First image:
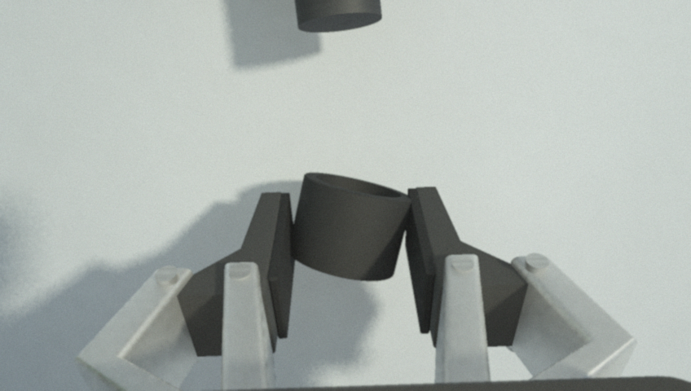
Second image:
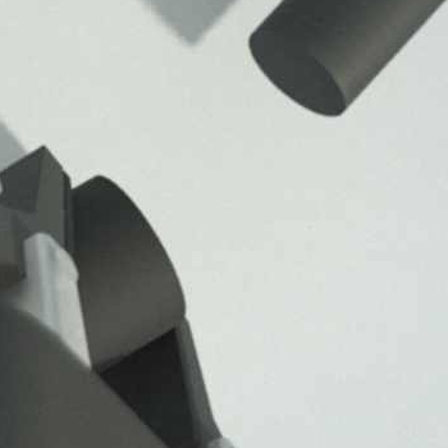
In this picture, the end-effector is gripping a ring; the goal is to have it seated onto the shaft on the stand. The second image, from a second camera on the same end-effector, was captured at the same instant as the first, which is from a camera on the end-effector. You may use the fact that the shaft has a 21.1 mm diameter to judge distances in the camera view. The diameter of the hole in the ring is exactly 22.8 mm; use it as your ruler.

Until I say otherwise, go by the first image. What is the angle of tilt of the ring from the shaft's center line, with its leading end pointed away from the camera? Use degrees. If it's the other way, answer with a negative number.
0
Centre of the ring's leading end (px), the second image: (137, 248)
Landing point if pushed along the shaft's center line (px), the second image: (296, 75)
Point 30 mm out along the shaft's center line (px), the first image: (353, 143)
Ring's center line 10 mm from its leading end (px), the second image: (88, 277)
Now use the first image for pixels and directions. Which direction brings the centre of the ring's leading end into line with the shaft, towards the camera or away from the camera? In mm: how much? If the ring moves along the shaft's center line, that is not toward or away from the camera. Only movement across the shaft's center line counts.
Away, 0.3 mm
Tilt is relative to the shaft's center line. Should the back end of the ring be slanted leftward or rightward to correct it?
It should be slanted rightward.
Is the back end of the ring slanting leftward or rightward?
It slants leftward.
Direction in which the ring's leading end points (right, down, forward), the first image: [0.22, -0.96, -0.16]
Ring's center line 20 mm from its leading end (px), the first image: (341, 258)
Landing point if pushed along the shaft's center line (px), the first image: (340, 23)
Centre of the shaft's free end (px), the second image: (295, 75)
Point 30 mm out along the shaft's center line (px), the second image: (179, 201)
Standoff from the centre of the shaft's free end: 40.9 mm
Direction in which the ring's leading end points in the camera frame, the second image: [0.85, -0.49, 0.19]
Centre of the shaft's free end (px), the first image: (340, 23)
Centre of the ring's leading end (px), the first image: (358, 185)
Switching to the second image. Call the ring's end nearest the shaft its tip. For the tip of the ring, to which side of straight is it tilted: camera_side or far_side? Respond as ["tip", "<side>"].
["tip", "far_side"]
